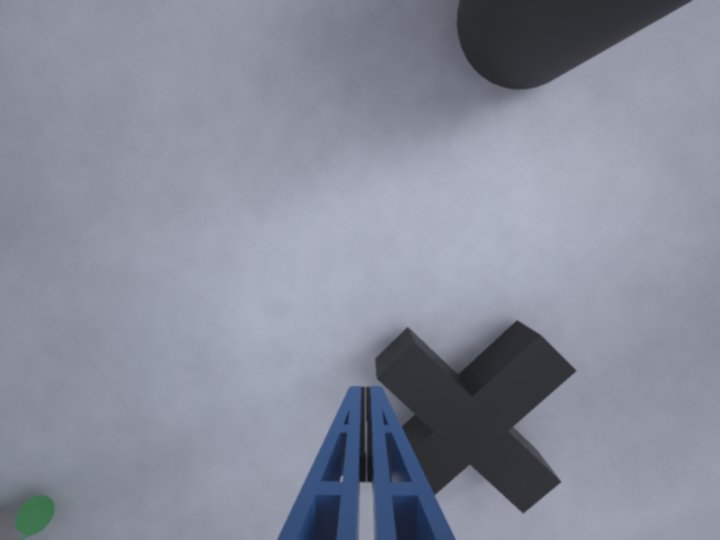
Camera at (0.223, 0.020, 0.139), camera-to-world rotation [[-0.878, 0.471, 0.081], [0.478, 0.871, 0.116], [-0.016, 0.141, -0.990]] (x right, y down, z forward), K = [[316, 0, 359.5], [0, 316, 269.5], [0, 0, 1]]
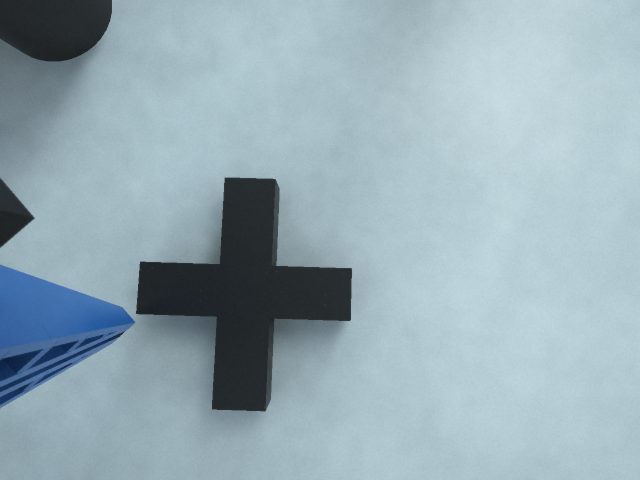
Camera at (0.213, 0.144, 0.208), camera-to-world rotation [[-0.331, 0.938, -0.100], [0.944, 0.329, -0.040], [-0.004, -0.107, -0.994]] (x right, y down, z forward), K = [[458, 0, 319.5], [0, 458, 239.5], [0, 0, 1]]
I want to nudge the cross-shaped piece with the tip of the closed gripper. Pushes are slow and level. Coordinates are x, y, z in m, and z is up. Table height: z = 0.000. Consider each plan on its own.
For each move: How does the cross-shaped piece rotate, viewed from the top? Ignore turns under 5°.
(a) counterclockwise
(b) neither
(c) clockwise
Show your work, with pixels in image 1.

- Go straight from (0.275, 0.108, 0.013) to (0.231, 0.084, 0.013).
Center of mass: (463, 417)
Path: (355, 458) to (420, 370)
Looking along the push, its line passes 0.030 m left of the center of mass.
Pushing on the left turns it clockwise.
Answer: c

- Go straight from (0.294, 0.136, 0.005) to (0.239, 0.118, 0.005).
Center of mass: (463, 417)
Path: (349, 509) to (436, 431)
The line of the push goes through the center of mass.
That leaves almost no lever to turn it.
Answer: b

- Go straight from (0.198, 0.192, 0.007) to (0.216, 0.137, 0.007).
Center of mass: (463, 417)
Path: (583, 523) to (500, 445)
Looking along the push, its line passes 0.001 m right of the center of mass.
That leaves almost no lever to turn it.
Answer: b

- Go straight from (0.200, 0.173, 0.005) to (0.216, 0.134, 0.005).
Center of mass: (463, 417)
Path: (561, 489) to (494, 437)
The line of the push goes through the center of mass.
That leaves almost no lever to turn it.
Answer: b

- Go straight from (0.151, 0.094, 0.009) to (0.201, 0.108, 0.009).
Center of mass: (463, 417)
Path: (600, 300) to (505, 379)
The line of the push goes through the center of mass.
That leaves almost no lever to turn it.
Answer: b
